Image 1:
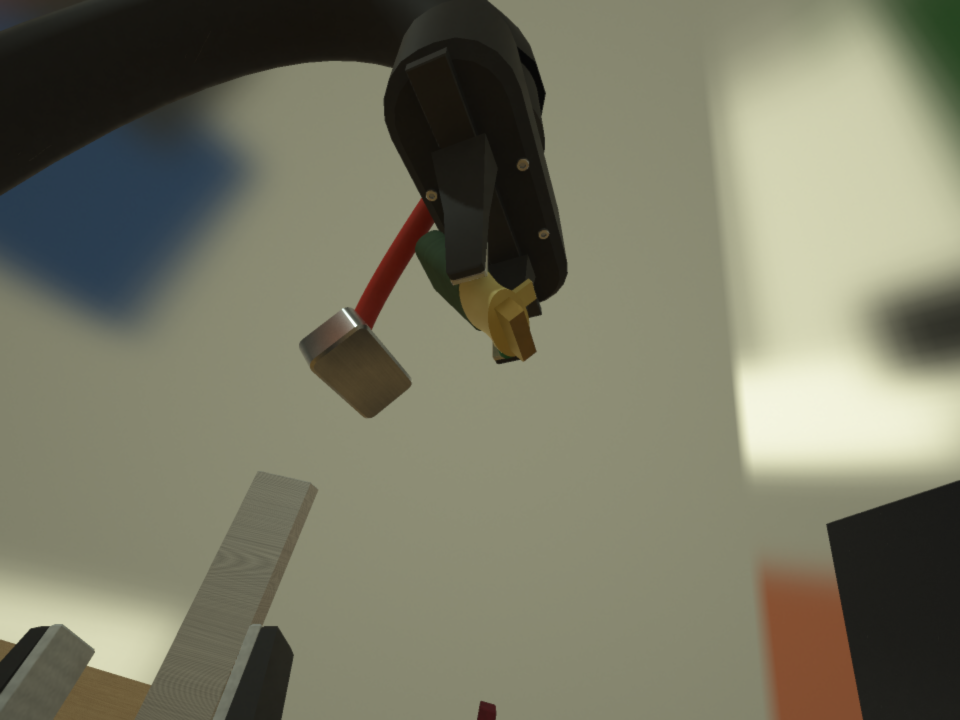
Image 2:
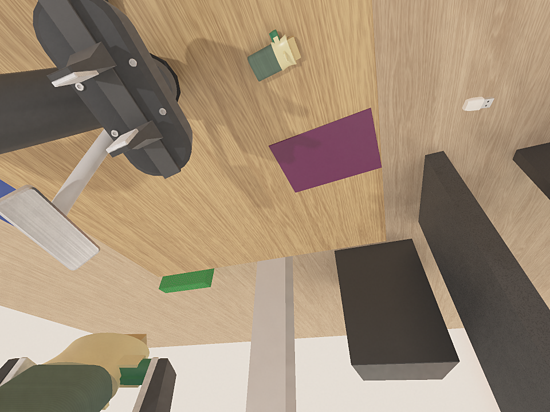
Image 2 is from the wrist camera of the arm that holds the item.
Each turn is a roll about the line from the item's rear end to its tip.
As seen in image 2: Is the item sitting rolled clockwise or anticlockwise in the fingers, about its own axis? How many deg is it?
2° anticlockwise
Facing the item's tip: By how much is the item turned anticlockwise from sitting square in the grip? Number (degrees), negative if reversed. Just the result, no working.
-2
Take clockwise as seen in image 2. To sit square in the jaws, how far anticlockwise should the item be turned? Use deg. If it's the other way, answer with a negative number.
-2
